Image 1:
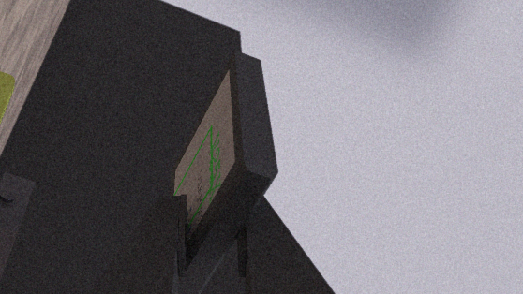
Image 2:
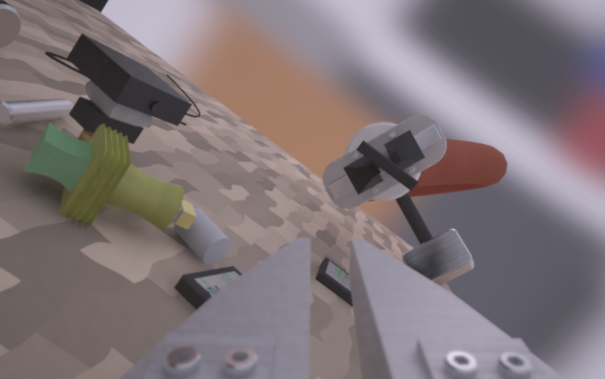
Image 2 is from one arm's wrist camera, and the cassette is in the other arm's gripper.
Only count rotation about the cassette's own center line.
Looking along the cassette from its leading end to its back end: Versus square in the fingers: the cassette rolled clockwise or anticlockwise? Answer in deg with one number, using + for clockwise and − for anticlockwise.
-24
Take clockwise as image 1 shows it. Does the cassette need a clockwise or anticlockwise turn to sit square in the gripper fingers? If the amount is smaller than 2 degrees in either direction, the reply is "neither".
Anticlockwise
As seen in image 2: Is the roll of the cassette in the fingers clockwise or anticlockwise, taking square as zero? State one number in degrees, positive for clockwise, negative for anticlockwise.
-24
